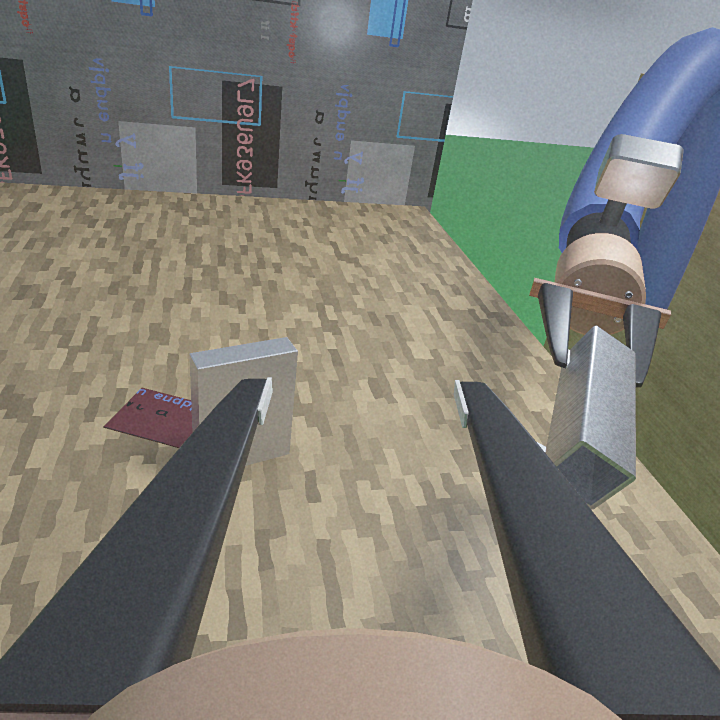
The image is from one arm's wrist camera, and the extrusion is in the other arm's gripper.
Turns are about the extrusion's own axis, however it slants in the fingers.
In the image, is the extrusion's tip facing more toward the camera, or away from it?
Toward

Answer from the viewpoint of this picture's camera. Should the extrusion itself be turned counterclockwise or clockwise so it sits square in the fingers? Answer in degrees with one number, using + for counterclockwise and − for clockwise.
21
